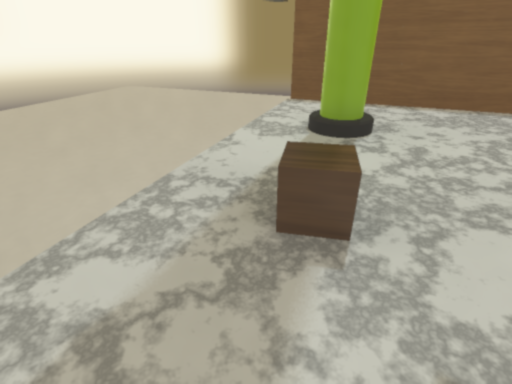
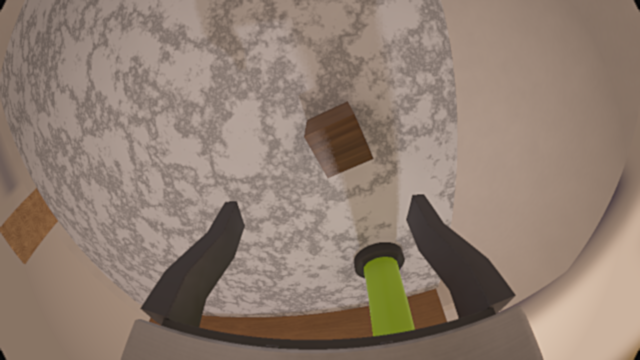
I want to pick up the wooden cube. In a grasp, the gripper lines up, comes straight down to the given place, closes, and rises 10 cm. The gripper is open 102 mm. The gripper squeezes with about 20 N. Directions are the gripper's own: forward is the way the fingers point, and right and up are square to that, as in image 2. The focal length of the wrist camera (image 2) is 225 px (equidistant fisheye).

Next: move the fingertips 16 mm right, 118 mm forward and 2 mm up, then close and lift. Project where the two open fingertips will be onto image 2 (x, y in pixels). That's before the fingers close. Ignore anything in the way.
(288, 136) and (385, 133)

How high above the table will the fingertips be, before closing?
21 mm

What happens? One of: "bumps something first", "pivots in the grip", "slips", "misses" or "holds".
holds

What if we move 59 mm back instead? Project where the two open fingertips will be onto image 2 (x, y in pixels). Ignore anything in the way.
(211, 300) and (444, 292)

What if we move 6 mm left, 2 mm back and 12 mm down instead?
(236, 230) and (396, 225)

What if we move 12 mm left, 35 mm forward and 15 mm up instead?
(235, 165) and (380, 158)

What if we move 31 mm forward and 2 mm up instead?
(252, 183) and (395, 177)

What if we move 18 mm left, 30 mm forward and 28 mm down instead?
(238, 215) and (367, 212)

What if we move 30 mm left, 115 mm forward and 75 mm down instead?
(258, 198) and (342, 196)

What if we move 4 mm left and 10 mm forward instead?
(239, 203) and (398, 198)

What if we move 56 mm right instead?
(334, 212) and (479, 201)
